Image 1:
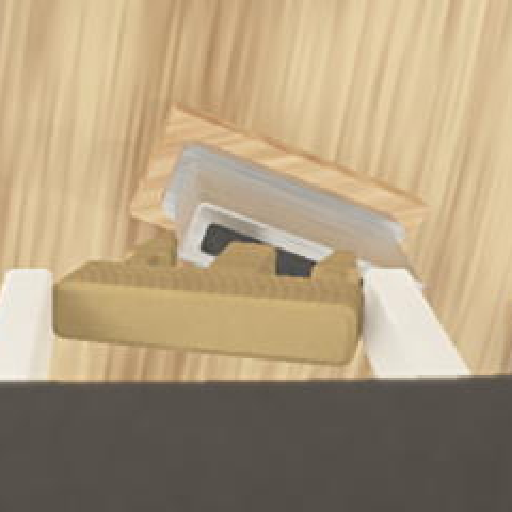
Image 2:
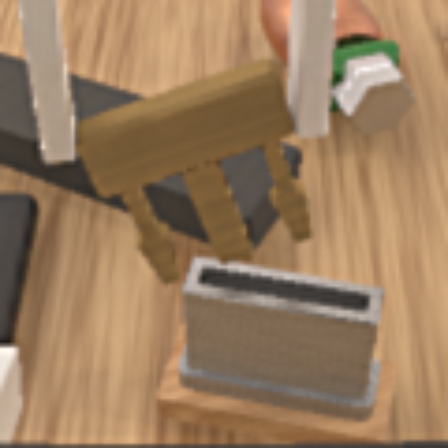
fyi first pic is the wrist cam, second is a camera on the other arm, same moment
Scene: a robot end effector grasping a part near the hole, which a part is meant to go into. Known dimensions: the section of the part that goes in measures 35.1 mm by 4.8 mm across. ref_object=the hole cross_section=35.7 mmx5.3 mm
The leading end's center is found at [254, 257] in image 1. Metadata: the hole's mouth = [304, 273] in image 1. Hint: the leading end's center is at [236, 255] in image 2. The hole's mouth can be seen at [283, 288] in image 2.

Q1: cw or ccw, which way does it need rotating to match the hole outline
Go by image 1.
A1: cw

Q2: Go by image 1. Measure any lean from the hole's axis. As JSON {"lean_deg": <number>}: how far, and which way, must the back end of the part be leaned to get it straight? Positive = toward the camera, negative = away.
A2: {"lean_deg": -13}

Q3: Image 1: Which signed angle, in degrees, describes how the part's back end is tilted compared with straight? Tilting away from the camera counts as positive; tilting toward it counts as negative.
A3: -13°

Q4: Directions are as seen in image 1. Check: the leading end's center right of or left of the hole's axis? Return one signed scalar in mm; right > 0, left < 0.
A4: -6.9

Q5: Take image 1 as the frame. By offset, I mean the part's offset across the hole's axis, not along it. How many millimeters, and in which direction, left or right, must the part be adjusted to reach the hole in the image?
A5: 6.9 mm, right

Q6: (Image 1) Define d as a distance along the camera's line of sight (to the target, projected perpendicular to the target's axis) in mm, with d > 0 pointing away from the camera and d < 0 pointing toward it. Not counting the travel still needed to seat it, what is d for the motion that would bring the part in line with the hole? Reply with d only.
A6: 7.7

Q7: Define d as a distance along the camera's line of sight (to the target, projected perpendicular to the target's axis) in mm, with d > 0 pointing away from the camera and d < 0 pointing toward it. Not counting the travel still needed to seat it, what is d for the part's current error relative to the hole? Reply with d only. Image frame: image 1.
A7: -7.7

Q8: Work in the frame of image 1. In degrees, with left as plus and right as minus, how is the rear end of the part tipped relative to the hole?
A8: +12°

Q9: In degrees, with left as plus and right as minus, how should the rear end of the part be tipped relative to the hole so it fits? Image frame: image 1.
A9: -12°

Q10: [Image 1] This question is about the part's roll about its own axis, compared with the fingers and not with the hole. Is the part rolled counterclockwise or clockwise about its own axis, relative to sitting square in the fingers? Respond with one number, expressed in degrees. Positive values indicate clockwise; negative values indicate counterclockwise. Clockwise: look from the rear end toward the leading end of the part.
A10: +1
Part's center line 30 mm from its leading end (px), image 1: [212, 306]
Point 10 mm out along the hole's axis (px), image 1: [313, 297]
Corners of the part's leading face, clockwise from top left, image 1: [156, 235], [355, 250], [353, 281], [155, 264]
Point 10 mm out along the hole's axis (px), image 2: [285, 255]
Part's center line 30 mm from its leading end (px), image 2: [188, 137]
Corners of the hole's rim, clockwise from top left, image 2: [202, 265], [371, 294], [367, 313], [196, 283]
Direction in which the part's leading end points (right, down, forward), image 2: [0.33, 0.70, 0.63]
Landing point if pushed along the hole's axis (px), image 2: [236, 275]
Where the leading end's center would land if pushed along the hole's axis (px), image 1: [250, 244]

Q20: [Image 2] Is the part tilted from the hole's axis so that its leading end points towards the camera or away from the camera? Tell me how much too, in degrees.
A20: Towards, 5°

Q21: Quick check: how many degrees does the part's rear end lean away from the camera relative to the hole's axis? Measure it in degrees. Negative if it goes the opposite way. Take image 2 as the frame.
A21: +5

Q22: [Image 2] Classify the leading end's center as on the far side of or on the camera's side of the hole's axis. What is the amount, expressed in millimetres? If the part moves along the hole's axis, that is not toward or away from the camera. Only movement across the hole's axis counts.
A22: Far side, 3.4 mm

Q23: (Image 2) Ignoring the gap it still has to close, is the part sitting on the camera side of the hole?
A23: No

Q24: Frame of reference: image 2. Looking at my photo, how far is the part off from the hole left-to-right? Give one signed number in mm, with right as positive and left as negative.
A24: -9.8 mm
